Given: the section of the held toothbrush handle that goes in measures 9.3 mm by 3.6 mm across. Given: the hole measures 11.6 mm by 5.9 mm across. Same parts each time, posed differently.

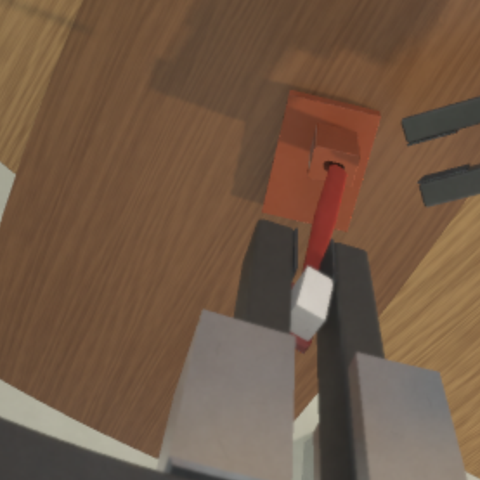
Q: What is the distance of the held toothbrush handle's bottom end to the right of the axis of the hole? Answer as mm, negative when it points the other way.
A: 3

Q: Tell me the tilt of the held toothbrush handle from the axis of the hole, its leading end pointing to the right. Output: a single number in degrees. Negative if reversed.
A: 6

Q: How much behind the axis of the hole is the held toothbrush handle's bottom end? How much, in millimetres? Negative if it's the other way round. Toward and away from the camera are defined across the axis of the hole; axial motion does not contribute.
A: -9

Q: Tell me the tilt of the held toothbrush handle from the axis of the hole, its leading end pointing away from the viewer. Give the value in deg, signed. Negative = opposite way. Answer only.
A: 2
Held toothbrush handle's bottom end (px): [339, 168]

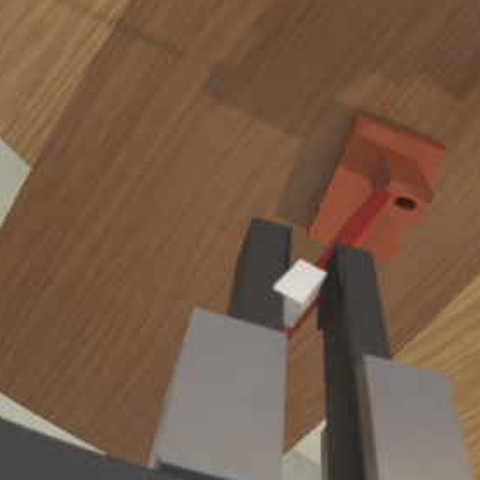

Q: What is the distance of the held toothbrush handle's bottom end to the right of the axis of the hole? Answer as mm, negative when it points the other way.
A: -8

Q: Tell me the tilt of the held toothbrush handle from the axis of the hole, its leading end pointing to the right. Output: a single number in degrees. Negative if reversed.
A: 17

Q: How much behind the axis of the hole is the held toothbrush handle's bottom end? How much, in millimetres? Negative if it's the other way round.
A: -12

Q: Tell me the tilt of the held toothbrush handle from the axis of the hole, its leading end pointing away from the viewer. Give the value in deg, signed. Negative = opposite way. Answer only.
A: 14
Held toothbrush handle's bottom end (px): [385, 192]
